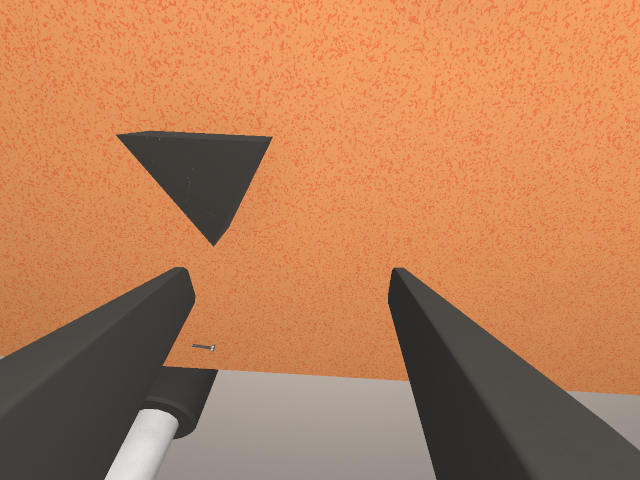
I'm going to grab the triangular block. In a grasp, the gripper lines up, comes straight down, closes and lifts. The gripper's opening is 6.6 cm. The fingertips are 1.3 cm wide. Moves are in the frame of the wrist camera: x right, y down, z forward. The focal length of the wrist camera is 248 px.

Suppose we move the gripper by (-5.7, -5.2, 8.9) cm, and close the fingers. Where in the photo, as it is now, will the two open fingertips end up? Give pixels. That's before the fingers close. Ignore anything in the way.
(175, 185) and (270, 185)

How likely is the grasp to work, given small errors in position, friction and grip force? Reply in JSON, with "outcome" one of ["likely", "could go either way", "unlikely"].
{"outcome": "could go either way"}
